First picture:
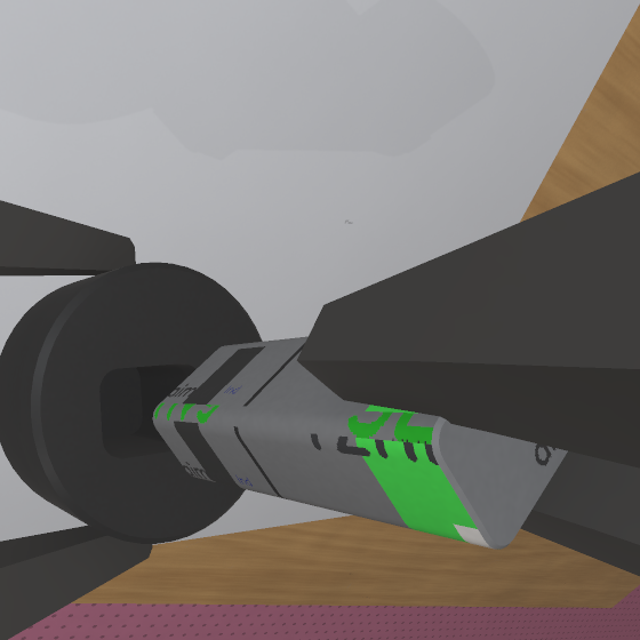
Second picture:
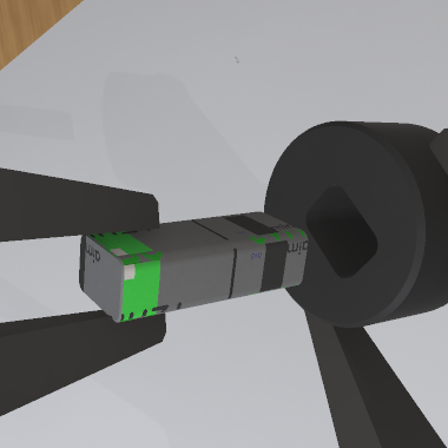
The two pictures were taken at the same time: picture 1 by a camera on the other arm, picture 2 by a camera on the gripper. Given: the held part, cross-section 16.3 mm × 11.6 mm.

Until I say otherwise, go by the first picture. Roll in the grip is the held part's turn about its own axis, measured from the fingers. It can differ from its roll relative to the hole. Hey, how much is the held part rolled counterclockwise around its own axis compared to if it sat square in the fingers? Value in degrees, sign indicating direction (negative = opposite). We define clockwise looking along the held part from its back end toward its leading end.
-19.2

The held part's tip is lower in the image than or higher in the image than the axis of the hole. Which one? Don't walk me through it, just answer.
higher

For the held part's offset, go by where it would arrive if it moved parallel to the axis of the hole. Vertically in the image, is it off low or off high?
High

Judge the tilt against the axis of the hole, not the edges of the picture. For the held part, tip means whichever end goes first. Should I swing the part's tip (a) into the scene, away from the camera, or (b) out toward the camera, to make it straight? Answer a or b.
b

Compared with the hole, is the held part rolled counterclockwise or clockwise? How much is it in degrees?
33.8° counterclockwise

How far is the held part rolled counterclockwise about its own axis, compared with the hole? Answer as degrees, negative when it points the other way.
33.8

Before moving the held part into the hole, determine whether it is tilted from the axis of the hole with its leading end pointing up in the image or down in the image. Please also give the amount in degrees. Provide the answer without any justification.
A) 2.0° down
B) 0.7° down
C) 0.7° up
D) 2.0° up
A

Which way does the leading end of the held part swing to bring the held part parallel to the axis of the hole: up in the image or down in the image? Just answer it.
up

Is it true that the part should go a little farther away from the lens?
Yes

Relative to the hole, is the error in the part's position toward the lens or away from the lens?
Toward the lens

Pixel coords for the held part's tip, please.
(211,409)

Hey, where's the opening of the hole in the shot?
(153,409)

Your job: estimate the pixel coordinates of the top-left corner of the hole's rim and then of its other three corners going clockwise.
(98,370), (199,362), (204,446), (103,461)

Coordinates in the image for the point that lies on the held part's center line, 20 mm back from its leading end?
(316,415)

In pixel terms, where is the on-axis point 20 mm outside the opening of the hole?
(228,419)

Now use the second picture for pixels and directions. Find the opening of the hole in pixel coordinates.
(339,231)

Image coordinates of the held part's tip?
(278,247)

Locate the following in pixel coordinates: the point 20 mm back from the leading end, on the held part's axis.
(199,259)

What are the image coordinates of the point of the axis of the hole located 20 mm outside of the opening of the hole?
(272,238)

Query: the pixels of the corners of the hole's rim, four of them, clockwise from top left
(335,178), (383,246), (343,285), (301,218)

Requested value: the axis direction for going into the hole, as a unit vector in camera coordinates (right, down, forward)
[0.84, -0.05, 0.53]

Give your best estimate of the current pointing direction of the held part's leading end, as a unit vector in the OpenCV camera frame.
[0.85, -0.09, 0.52]

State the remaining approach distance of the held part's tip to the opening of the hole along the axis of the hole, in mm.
18.2 mm

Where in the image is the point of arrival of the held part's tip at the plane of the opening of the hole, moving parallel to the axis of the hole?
(339,240)

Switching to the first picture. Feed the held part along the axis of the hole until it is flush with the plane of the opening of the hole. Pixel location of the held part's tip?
(145,402)
